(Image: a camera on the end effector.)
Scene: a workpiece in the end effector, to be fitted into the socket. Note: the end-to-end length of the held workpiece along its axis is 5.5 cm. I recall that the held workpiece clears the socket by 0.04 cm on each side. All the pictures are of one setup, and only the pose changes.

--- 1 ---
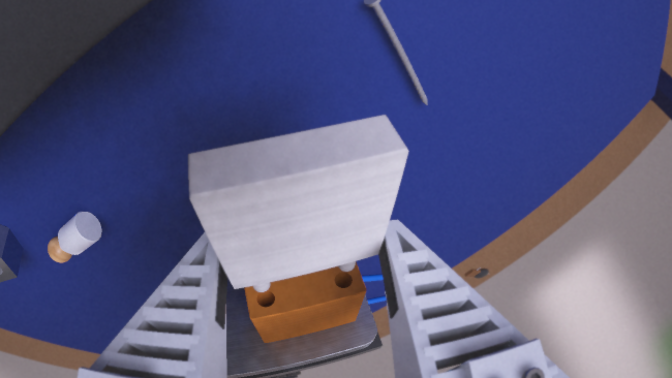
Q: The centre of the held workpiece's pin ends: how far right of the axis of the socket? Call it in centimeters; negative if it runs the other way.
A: 0.01
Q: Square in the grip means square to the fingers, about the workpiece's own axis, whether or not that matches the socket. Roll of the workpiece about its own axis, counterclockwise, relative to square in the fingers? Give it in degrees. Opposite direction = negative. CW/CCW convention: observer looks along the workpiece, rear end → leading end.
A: 11

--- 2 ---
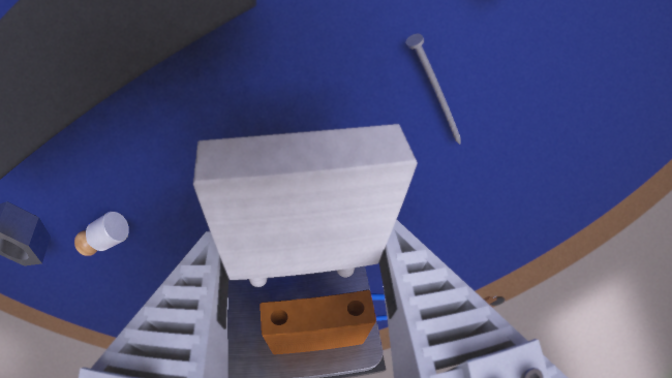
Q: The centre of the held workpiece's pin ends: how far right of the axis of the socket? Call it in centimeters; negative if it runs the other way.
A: -0.47
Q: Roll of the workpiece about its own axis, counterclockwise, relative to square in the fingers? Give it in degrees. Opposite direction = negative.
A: 4
